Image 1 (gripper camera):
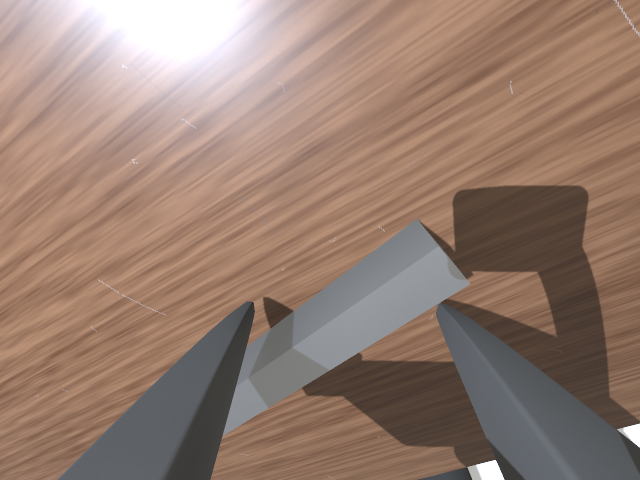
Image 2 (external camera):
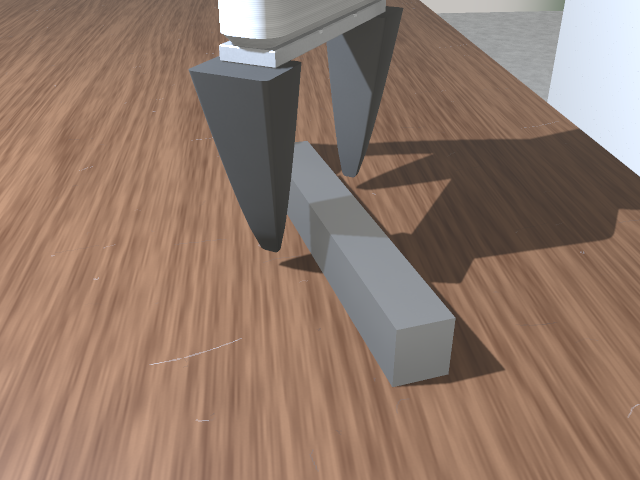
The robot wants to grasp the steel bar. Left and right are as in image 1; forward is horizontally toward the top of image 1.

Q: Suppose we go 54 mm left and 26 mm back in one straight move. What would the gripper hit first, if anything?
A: The steel bar
